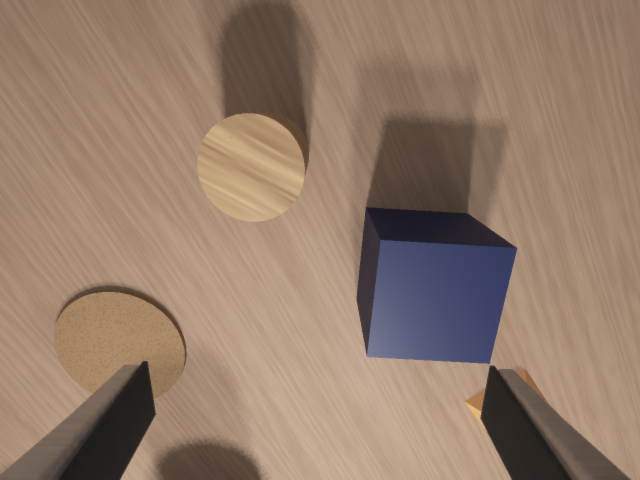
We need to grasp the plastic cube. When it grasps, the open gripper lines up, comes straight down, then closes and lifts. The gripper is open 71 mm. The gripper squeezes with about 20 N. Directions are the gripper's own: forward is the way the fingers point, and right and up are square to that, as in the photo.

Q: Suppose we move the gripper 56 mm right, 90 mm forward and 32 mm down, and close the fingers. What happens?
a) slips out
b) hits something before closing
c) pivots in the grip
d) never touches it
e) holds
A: d

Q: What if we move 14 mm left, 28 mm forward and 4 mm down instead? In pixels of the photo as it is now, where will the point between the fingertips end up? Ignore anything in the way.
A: [269, 335]

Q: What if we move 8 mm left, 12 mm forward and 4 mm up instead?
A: [284, 340]

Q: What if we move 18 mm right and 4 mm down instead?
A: [400, 406]

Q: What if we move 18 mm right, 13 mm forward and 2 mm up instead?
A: [392, 349]

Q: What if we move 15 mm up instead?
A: [319, 330]

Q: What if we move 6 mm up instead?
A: [318, 365]
